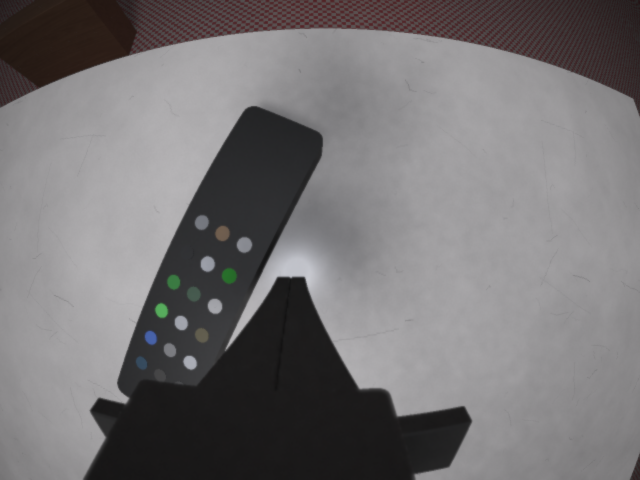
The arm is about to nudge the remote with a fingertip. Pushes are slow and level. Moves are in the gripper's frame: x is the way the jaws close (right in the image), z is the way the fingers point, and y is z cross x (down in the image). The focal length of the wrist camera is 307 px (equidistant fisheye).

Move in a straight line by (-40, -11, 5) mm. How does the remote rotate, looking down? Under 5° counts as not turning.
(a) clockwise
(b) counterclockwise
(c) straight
b

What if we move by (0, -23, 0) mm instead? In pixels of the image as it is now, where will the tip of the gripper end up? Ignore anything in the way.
(289, 236)

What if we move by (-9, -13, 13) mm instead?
(274, 249)
